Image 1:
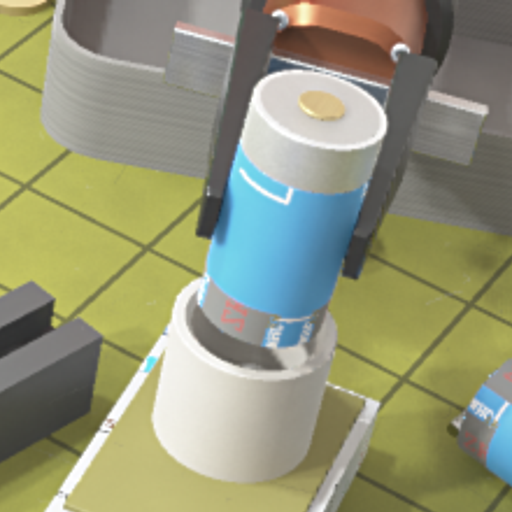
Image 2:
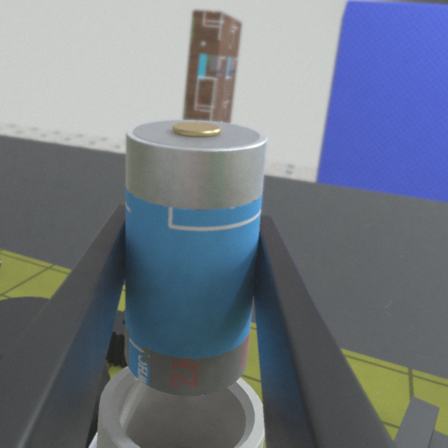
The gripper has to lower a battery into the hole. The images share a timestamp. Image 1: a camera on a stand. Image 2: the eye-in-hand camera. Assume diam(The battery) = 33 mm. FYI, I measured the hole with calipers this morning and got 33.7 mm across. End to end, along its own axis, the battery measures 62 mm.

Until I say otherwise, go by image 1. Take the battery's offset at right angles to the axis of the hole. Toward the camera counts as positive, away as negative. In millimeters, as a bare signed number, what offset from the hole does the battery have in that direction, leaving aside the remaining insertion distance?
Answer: 6.7
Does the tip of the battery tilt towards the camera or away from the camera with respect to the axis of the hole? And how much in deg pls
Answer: towards, 3°
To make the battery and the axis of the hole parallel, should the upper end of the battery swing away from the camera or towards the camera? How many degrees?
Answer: towards, 3°
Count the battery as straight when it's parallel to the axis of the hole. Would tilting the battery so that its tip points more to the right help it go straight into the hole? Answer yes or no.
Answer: yes
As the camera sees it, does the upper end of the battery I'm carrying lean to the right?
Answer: Yes
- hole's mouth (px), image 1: (255, 322)
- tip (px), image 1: (260, 307)
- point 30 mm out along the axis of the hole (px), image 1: (276, 232)
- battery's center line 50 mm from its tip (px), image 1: (309, 146)
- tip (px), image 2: (186, 353)
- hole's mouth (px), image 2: (182, 404)
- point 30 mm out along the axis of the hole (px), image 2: (194, 300)
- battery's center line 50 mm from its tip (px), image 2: (194, 176)
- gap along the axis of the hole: 10.7 mm
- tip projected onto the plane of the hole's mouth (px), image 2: (182, 387)
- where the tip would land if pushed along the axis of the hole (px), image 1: (252, 339)
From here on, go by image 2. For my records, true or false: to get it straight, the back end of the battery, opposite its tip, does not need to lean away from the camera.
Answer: False
